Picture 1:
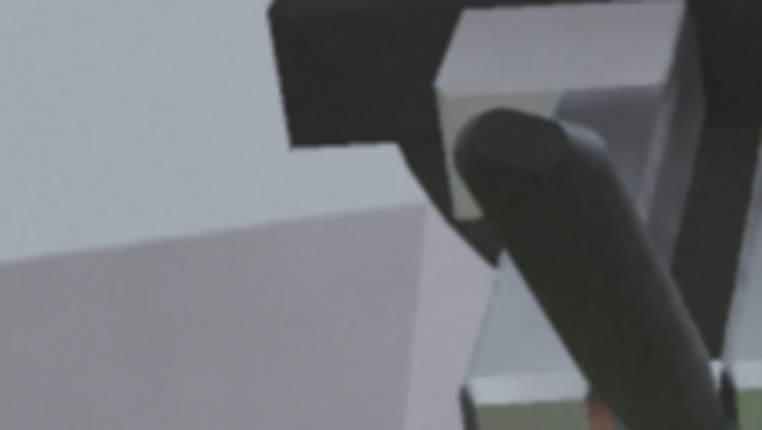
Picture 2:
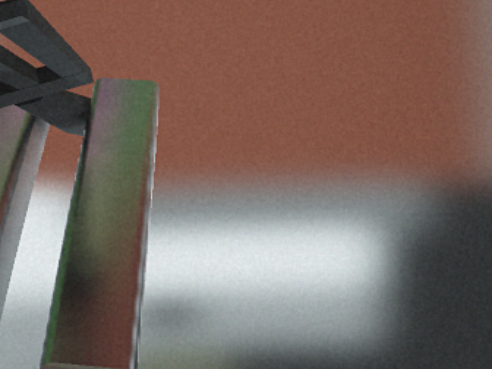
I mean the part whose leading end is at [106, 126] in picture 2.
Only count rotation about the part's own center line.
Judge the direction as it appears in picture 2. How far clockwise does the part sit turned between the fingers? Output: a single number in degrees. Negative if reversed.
-19
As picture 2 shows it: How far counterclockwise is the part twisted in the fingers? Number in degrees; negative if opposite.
19
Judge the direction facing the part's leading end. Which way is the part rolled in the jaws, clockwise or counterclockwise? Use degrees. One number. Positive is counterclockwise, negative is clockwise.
-19
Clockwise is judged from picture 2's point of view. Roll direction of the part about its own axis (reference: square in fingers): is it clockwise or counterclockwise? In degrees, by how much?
counterclockwise, 19°
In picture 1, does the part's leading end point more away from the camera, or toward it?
toward
